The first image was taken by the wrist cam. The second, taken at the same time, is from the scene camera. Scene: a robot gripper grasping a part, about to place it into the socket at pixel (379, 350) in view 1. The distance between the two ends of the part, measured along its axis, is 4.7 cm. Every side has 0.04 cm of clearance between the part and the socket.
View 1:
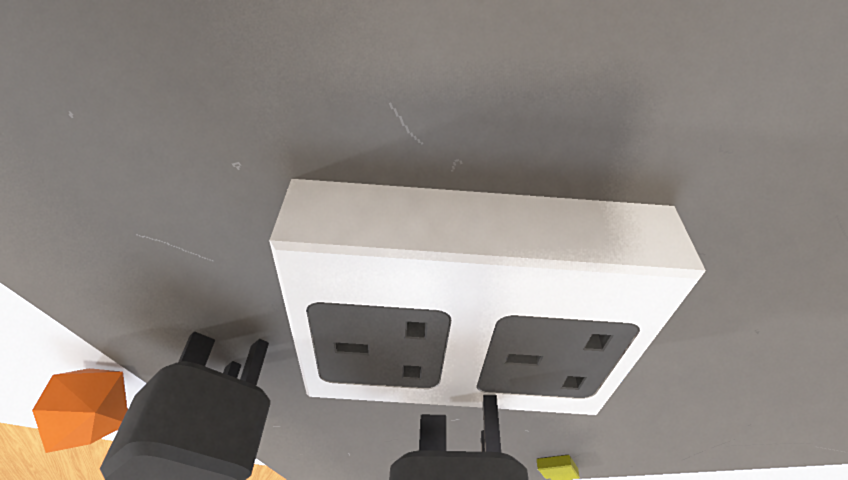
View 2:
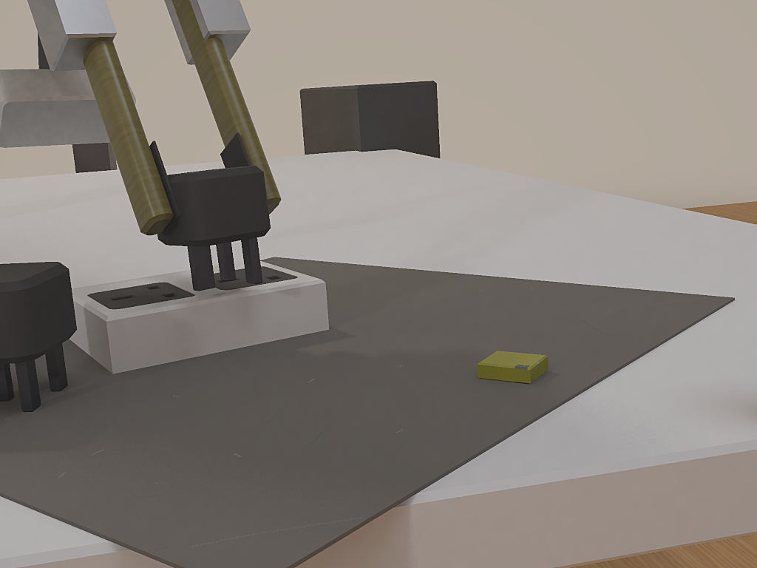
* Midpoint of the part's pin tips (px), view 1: (457, 417)
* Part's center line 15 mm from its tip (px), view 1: (458, 466)
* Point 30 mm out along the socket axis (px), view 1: (366, 465)
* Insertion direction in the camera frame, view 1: [0.04, -0.72, 0.69]
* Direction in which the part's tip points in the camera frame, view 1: [0.04, -0.67, 0.74]
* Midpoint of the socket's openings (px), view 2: (140, 294)
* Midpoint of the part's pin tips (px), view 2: (221, 286)
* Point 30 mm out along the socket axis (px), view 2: (132, 224)
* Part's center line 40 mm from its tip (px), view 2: (207, 187)
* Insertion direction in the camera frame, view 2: [0.06, 0.97, 0.21]
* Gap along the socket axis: 4.2 mm
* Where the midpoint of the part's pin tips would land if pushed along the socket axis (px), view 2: (222, 296)
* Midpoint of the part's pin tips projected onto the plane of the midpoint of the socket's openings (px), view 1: (457, 404)
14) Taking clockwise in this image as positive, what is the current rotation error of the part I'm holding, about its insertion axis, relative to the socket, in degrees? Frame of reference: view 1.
-7°
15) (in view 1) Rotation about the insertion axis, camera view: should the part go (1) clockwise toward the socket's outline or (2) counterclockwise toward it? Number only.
1
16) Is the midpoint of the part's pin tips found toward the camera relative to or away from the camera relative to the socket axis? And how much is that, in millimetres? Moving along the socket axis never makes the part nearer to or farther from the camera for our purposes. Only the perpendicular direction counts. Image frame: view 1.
Away, 30.5 mm
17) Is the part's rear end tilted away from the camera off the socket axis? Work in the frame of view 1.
No
